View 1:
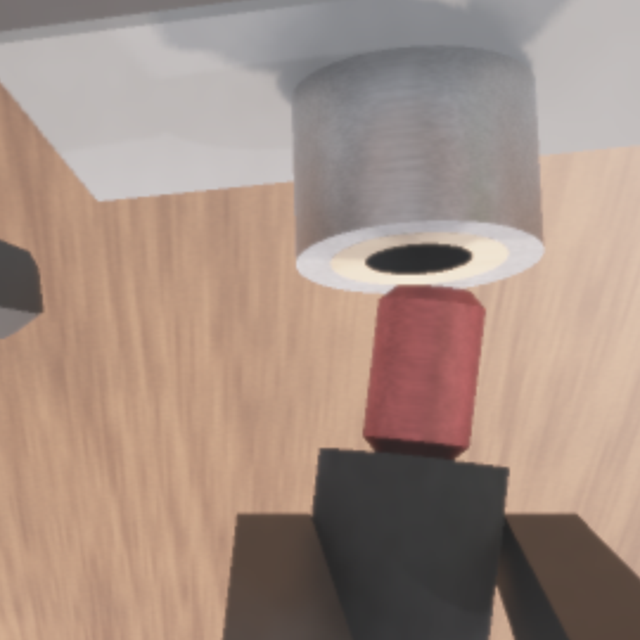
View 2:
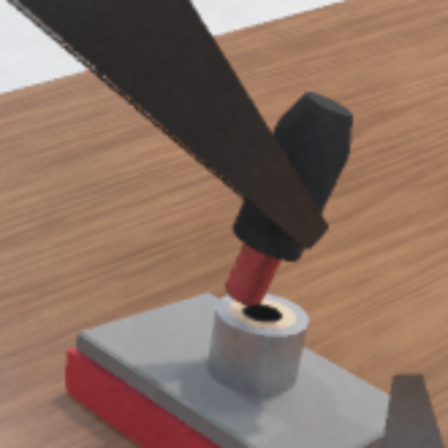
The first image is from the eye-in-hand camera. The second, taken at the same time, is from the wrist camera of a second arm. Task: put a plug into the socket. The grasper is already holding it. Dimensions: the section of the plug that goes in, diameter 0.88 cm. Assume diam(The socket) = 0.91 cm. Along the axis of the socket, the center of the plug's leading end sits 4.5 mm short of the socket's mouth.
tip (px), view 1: [433, 288]
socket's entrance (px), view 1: [418, 259]
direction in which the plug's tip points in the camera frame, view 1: [0.11, -0.99, -0.03]
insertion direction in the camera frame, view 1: [0.00, -0.98, 0.18]
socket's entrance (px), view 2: [262, 313]
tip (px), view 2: [241, 297]
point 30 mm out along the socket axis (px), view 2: [285, 183]
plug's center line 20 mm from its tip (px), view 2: [278, 216]
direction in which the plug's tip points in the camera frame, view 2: [-0.40, 0.80, 0.45]
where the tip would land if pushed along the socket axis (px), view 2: [238, 316]
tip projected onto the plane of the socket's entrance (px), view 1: [431, 236]
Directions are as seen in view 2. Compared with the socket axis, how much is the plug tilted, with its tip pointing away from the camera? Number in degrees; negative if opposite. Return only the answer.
-1
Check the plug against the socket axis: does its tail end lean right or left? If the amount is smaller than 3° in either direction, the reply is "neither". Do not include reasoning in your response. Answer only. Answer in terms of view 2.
right
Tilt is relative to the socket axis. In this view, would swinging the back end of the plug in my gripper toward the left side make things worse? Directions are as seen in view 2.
No
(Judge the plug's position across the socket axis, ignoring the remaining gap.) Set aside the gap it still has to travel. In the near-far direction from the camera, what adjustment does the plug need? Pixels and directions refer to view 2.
Move it farther from the camera.
